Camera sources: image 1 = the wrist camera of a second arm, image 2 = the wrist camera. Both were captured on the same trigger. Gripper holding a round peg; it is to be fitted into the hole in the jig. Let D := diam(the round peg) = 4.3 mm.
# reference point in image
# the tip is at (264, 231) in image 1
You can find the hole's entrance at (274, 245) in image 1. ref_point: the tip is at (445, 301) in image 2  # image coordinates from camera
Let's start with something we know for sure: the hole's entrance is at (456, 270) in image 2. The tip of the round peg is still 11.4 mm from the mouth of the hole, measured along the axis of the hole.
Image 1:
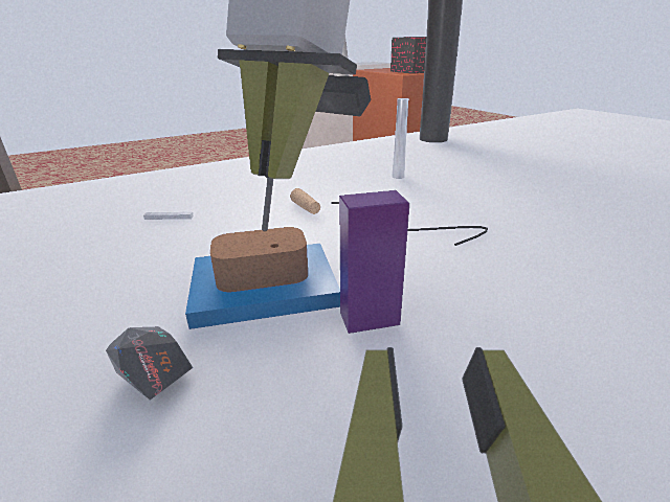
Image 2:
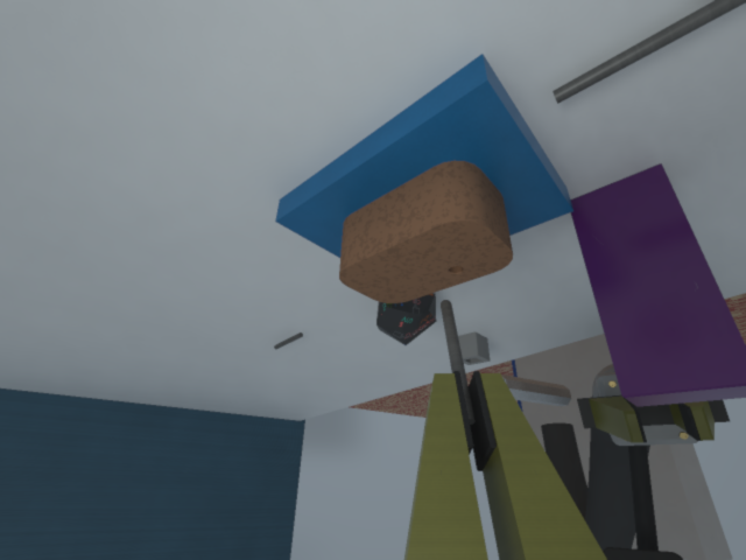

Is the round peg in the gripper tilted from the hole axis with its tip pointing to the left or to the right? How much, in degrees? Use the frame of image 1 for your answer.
left, 12°

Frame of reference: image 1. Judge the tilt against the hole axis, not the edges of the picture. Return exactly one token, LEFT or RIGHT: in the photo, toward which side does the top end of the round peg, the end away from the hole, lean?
RIGHT
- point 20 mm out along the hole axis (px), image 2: (460, 318)
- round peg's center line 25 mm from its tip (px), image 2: (455, 356)
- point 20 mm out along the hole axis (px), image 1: (272, 218)

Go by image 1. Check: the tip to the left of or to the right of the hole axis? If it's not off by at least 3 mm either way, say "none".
left
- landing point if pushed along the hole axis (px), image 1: (266, 246)
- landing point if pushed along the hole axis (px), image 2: (443, 275)

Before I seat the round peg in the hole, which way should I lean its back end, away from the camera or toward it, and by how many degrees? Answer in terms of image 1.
Toward the camera, by 12 degrees.
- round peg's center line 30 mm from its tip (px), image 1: (269, 186)
